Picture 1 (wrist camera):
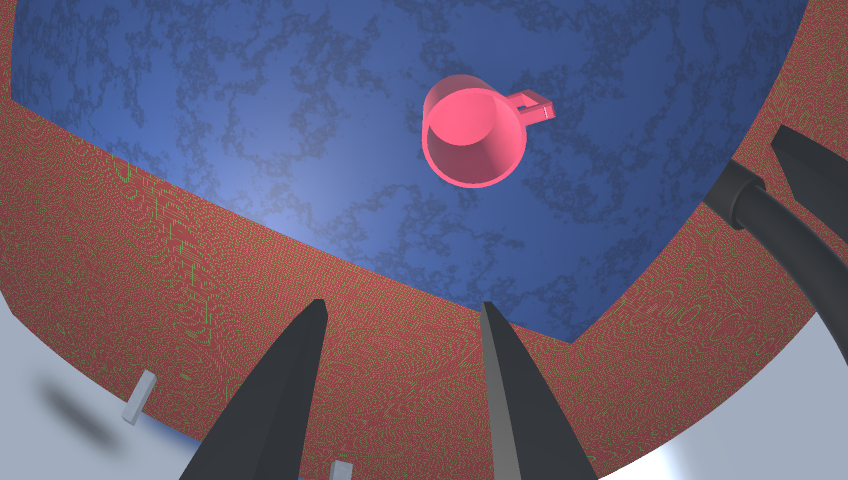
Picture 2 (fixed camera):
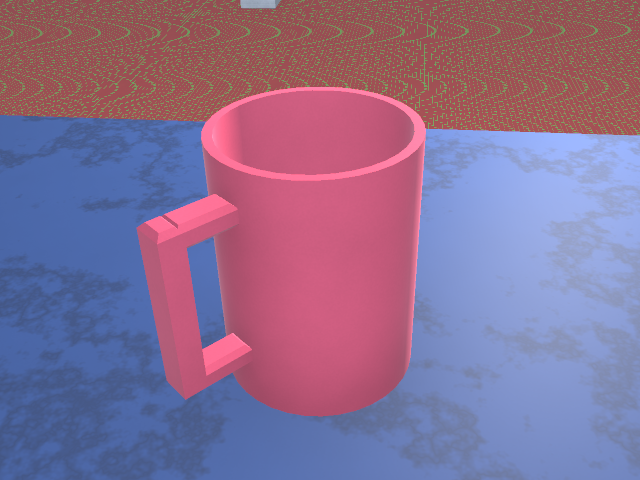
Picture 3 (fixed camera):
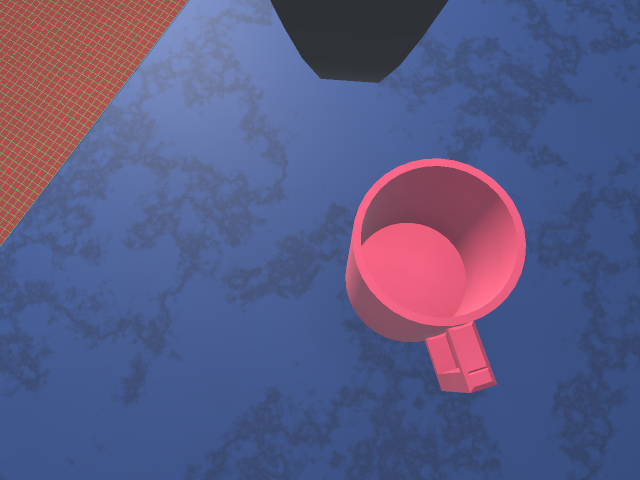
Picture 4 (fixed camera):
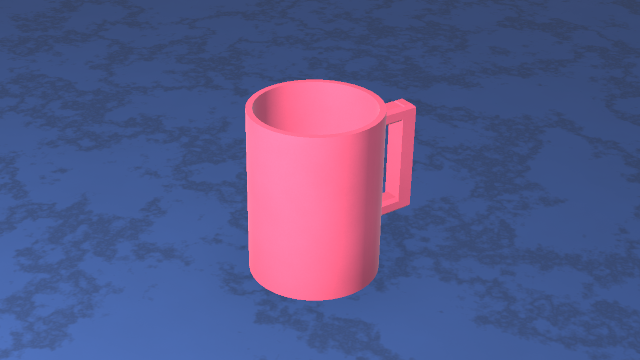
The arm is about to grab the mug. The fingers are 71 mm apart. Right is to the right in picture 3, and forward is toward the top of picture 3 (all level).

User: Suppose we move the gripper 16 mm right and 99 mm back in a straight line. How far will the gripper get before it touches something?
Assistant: All the way
